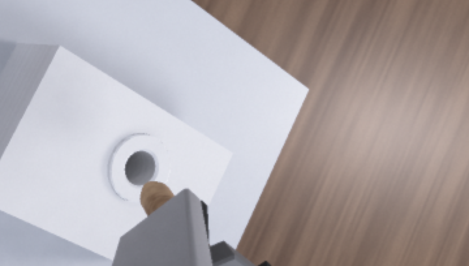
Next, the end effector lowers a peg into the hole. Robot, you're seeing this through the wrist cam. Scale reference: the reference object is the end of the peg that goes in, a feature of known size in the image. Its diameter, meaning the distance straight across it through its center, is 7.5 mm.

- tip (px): (152, 191)
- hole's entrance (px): (141, 168)
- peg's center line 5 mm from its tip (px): (156, 198)
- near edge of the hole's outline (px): (127, 163)
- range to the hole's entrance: 20.4 cm
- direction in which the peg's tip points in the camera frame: [-0.25, -0.24, 0.94]
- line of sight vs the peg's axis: 21°

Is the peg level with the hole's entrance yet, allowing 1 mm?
no
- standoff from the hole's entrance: 26 mm
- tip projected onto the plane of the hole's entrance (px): (102, 173)

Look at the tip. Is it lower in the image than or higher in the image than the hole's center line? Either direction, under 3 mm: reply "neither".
lower

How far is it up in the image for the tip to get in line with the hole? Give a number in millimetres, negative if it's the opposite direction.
5

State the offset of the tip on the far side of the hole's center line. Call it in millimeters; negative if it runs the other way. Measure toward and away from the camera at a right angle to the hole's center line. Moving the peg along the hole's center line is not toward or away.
-11

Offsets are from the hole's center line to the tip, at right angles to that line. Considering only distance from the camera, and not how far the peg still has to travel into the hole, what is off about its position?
It is too close to the camera

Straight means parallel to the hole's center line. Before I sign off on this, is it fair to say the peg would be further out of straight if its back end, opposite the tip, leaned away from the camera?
No

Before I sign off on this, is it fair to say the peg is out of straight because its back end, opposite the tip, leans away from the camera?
No

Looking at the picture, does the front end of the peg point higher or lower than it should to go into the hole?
higher
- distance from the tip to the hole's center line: 12 mm
